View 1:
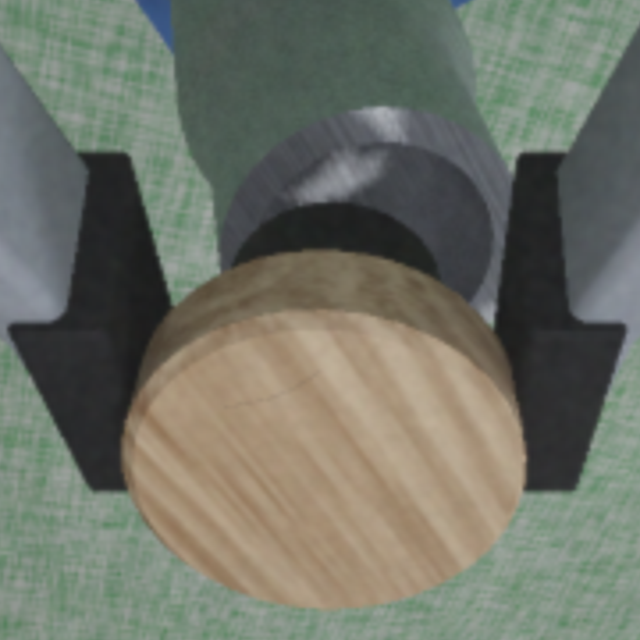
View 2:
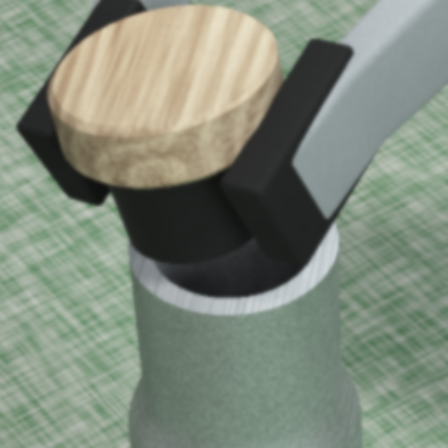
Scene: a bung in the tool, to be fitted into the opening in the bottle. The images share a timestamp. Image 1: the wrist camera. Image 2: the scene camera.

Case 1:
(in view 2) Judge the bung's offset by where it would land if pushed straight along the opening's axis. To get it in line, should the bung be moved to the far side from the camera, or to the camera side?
To the camera side, 1 mm.
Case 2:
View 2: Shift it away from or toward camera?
Toward
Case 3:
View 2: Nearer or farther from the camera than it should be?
farther
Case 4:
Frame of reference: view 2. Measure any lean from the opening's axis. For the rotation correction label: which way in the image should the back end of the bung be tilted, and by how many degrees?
Right, 8°
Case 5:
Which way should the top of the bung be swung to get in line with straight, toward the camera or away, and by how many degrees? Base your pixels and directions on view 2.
Toward the camera, 6°
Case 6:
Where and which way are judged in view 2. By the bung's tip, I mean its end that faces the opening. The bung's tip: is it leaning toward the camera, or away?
toward
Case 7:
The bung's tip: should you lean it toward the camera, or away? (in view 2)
away
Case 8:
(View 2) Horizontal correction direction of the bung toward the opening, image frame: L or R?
R
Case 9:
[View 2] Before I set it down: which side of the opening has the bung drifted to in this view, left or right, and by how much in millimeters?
Left, 5 millimeters
